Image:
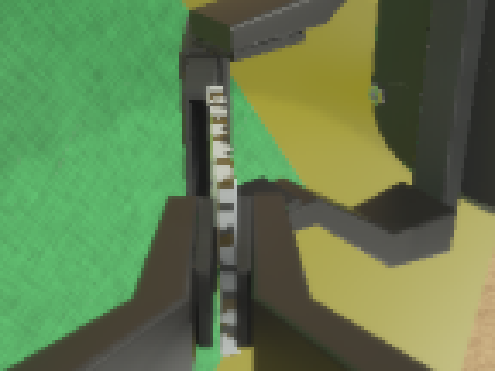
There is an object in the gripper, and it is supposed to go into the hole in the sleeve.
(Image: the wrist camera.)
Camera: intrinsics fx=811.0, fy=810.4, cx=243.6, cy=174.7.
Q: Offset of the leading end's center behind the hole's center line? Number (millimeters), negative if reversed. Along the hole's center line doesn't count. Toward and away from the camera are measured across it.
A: -3

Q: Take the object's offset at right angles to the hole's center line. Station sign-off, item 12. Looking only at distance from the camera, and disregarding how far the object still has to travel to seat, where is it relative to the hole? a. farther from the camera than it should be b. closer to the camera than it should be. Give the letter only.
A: b

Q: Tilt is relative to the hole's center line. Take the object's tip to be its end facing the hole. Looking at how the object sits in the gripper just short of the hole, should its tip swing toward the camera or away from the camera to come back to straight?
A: Its tip should swing 5° toward the camera.

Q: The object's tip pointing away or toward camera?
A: away

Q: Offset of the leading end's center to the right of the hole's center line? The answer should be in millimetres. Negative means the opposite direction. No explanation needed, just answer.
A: 2

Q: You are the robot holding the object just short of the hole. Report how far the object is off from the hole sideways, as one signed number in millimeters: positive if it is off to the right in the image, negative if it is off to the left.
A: +2 mm

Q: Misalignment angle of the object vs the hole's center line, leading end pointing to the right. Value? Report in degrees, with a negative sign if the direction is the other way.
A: -4

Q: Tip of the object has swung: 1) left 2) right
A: 1
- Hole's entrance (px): [201, 171]
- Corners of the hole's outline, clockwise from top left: [189, 99], [207, 99], [212, 237], [195, 237]
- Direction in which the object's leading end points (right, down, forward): [-0.07, -0.42, 0.90]
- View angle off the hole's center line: 29°
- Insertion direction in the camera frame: [0.00, -0.49, 0.87]
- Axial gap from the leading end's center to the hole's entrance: 2 mm
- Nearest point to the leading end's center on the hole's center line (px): [200, 177]
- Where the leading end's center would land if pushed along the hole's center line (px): [217, 155]
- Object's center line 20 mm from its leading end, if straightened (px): [212, 232]
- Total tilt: 6°
